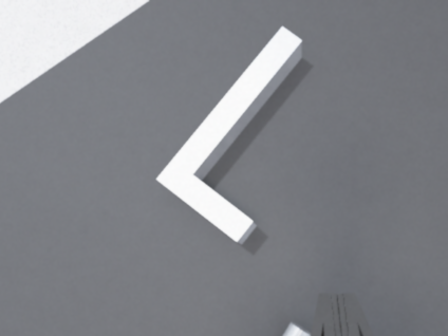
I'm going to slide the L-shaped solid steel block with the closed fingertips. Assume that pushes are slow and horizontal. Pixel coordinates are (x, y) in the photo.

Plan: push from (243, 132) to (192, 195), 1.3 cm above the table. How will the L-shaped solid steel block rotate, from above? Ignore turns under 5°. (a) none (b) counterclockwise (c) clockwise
a
